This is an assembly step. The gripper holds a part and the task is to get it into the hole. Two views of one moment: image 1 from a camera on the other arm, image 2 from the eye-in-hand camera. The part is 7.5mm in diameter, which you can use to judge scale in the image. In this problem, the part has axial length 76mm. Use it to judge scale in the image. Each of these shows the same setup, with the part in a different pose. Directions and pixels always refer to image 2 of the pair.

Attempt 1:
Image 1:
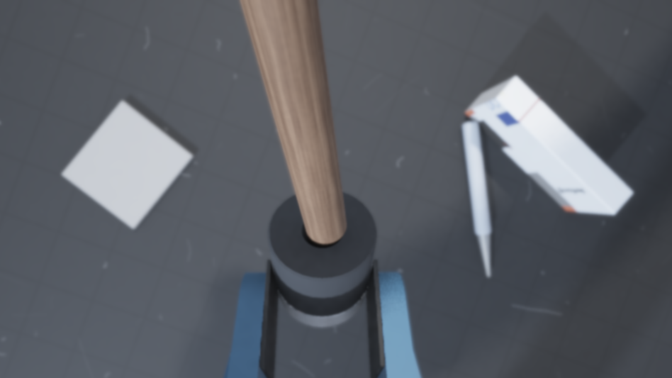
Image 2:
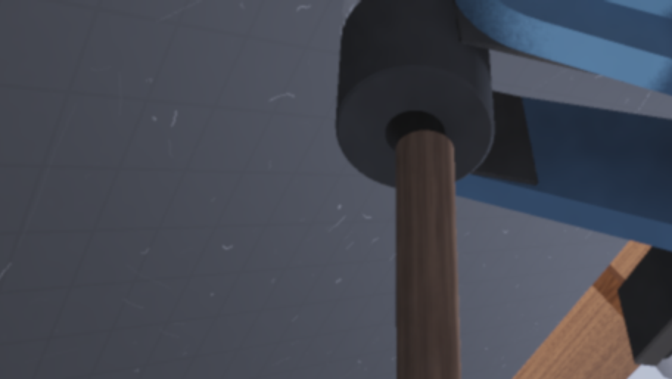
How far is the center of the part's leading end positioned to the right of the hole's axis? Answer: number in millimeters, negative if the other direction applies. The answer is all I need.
1

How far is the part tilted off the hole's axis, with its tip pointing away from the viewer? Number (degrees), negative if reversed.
-7

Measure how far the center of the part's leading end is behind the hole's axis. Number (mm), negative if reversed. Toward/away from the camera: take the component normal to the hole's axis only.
0
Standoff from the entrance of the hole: 3 mm

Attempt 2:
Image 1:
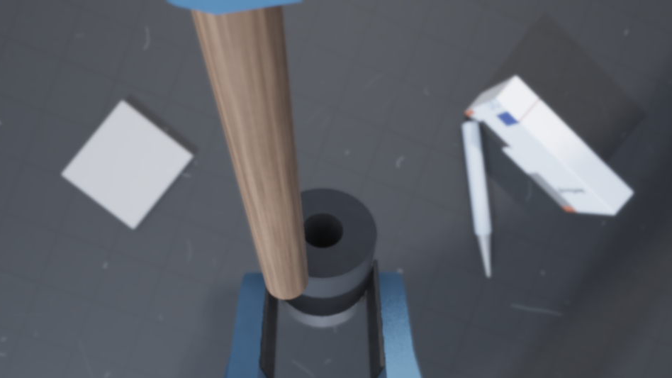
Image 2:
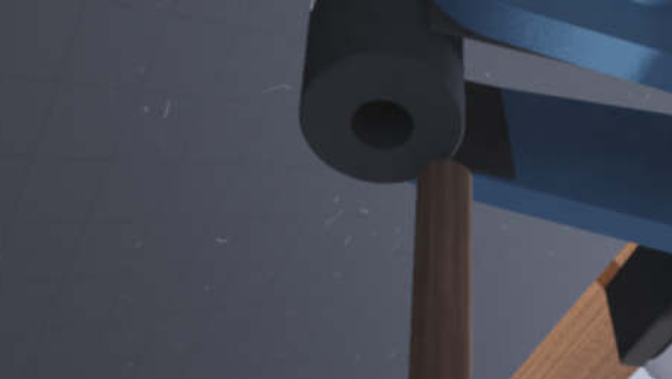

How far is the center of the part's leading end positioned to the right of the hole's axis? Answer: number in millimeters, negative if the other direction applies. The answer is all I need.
8

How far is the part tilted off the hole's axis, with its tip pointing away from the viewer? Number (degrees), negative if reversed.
-1

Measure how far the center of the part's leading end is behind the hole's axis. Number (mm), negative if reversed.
9
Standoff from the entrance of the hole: 0 mm

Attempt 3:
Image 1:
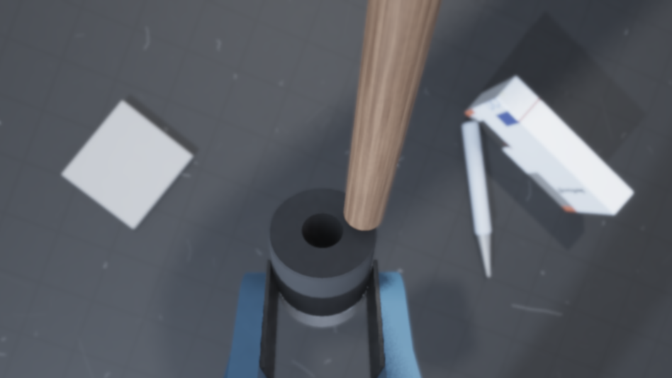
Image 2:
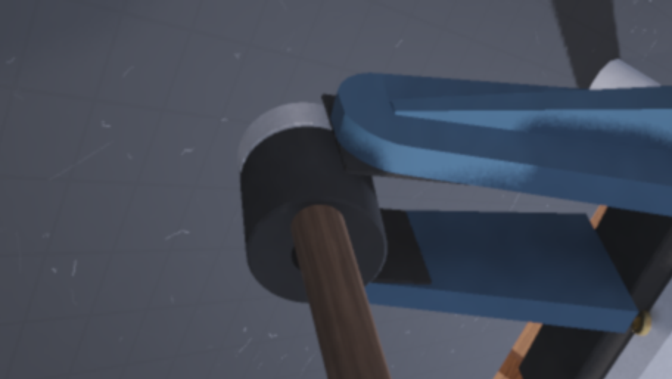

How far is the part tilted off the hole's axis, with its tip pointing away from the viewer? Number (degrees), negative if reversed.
0

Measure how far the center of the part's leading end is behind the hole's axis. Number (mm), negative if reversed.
-8
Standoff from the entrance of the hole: 3 mm

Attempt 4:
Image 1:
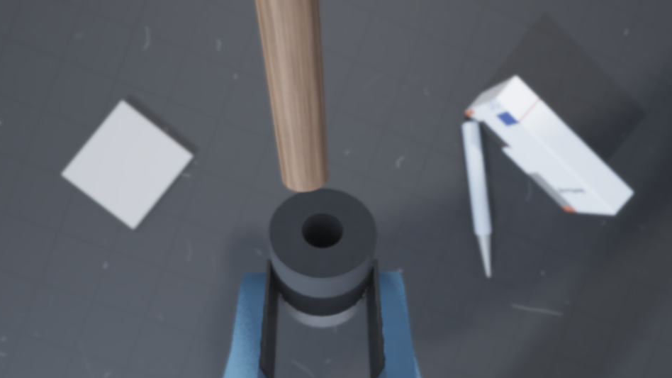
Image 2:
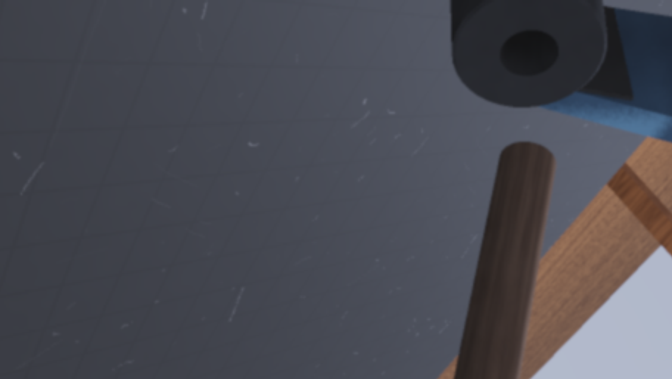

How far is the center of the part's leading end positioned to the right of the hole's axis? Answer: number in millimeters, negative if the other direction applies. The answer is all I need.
-1

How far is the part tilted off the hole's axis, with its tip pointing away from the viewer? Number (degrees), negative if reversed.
2

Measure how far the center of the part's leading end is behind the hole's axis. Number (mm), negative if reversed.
2
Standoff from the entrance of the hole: 16 mm

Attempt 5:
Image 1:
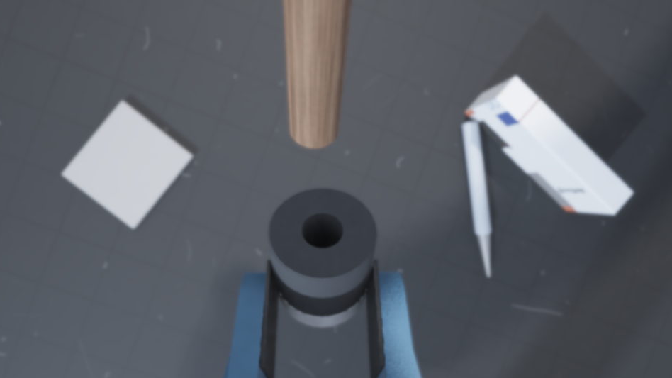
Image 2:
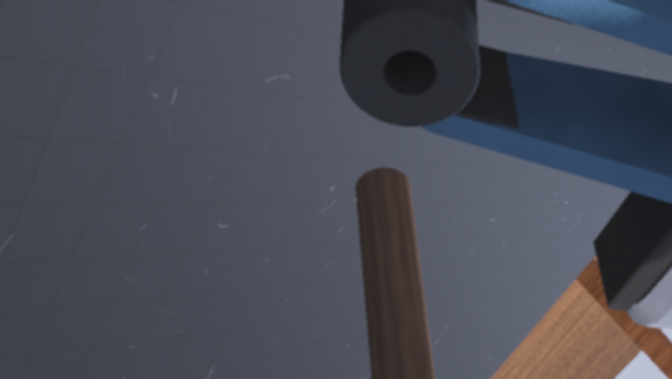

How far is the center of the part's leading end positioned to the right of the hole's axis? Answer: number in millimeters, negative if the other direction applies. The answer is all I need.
-4

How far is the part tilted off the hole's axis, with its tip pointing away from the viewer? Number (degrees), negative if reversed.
0

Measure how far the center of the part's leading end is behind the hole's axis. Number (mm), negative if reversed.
0
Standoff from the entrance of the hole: 23 mm

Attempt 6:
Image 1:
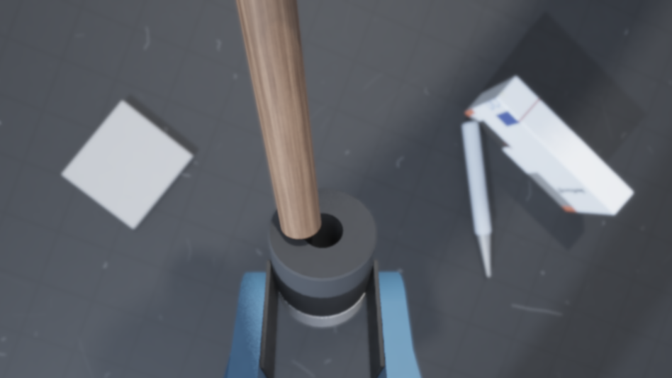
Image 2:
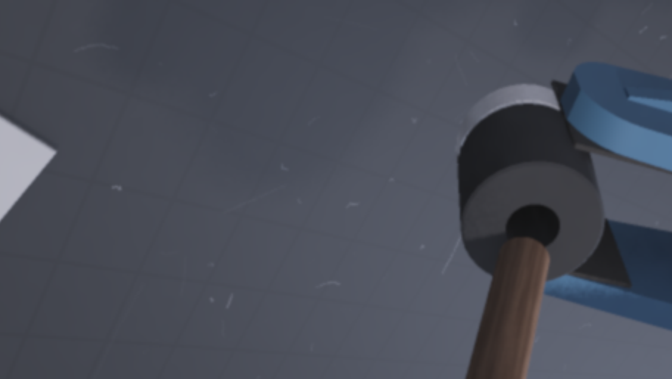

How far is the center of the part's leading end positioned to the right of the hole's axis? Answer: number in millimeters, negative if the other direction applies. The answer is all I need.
-2

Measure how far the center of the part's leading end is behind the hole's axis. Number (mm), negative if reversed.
3
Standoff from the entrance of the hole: 2 mm
